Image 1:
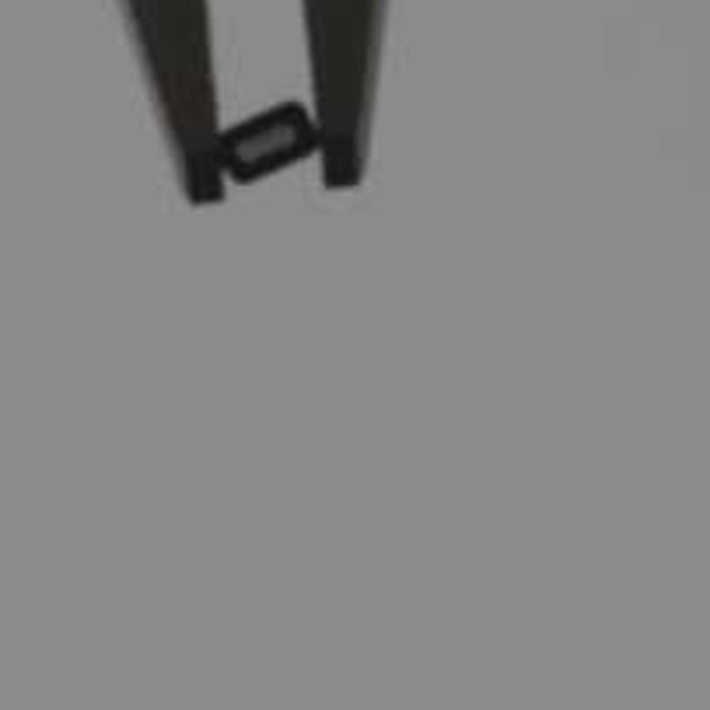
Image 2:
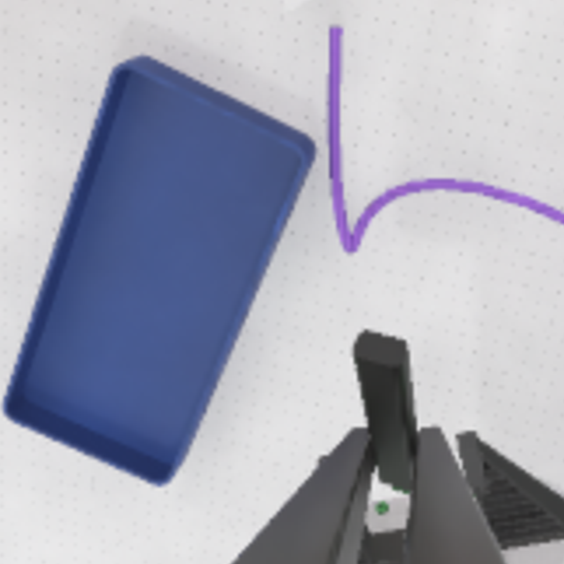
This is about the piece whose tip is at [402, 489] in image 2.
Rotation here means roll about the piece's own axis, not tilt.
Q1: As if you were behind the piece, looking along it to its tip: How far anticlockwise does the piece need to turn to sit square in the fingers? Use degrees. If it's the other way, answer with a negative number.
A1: 17
